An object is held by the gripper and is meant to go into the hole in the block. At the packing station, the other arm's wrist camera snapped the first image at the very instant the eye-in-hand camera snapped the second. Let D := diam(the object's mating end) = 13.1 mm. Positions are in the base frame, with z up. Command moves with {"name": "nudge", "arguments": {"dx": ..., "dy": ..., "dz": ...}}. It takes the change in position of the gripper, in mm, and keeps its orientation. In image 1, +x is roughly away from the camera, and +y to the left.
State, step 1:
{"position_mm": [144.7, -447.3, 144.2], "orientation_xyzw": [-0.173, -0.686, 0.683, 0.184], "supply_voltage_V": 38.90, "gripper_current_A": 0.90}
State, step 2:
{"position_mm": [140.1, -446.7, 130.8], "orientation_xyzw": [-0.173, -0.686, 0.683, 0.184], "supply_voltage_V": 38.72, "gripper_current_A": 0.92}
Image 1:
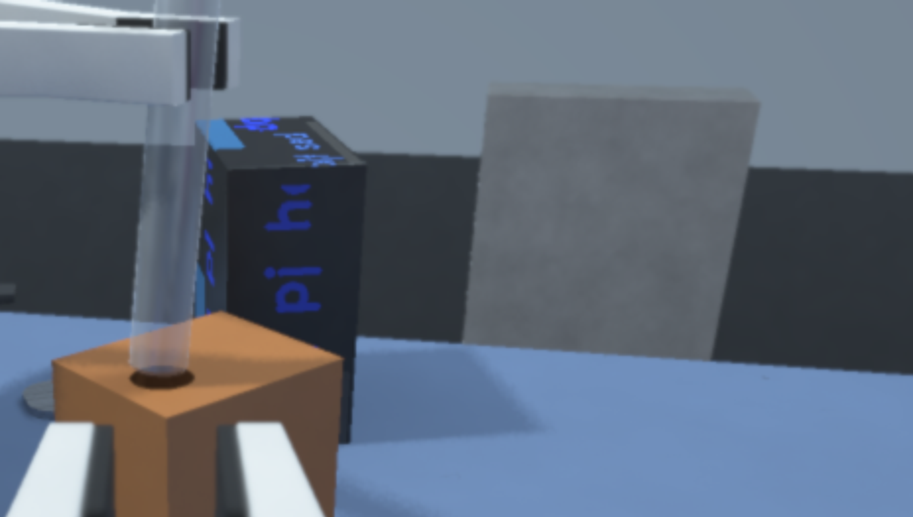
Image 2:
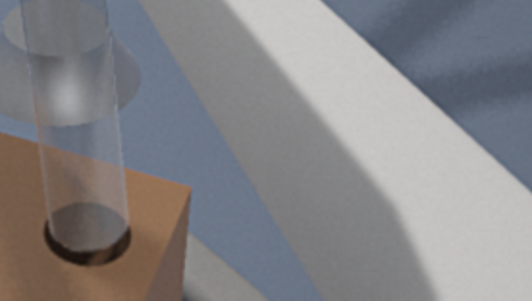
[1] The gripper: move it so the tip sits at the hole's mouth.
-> {"name": "nudge", "arguments": {"dx": -0.2, "dy": -0.8, "dz": -2.2}}
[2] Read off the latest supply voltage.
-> 38.72 V
